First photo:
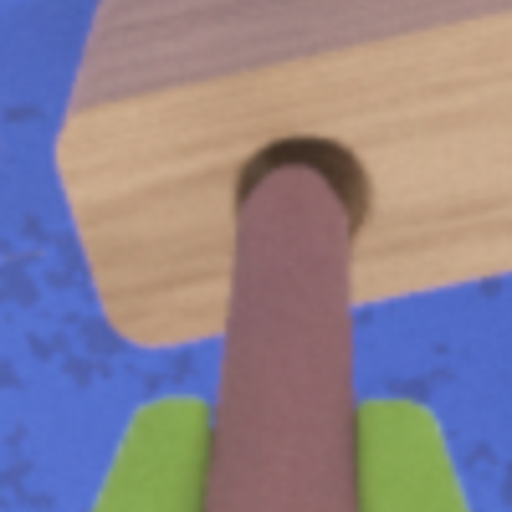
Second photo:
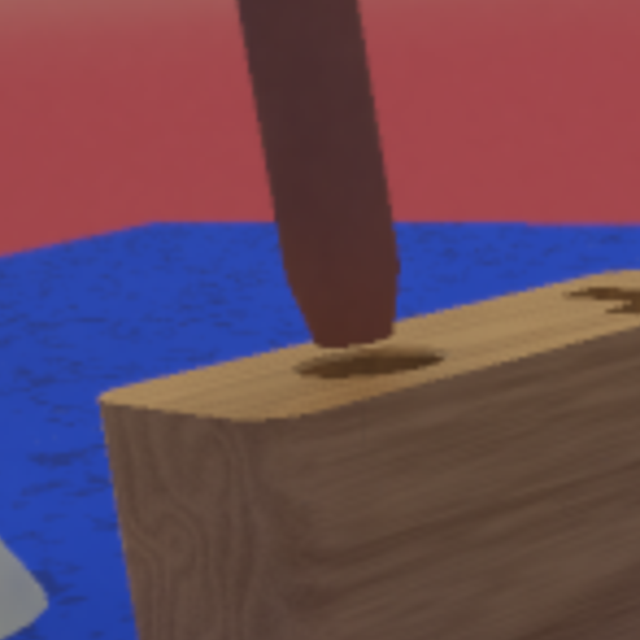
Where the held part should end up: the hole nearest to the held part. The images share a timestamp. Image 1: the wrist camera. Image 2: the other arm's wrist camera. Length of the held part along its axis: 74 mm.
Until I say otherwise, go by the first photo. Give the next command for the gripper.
Swing the held part's rear end 2 degrees right, pivoting on its tip. Move the held part 1 mm away from the camera. Then push it straight in.
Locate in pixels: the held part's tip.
[294, 199]
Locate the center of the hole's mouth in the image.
[303, 200]
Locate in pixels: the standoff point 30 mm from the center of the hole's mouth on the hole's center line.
[311, 326]
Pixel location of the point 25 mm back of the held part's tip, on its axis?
[290, 303]
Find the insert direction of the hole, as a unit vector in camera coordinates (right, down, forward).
[-0.04, -0.38, 0.92]
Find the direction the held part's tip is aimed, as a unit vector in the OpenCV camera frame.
[0.00, -0.38, 0.93]
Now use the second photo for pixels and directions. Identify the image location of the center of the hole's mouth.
[371, 361]
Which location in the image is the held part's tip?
[354, 338]
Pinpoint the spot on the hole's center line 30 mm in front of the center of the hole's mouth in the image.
[336, 85]
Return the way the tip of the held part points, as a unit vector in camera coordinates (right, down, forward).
[0.10, 0.94, 0.34]
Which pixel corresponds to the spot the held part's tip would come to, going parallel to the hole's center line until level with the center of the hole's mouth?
[357, 361]
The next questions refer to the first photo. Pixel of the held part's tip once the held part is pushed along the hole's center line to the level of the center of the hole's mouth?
[293, 190]
